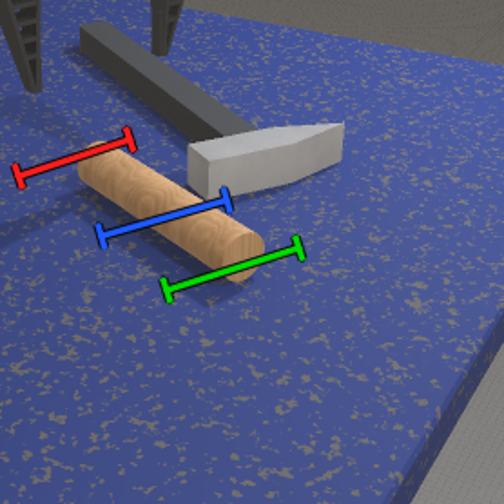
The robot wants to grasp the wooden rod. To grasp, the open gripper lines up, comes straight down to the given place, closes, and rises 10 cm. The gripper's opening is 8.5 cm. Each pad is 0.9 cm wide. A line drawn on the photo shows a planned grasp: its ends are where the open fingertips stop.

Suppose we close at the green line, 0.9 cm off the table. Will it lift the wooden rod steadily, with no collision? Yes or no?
Yes
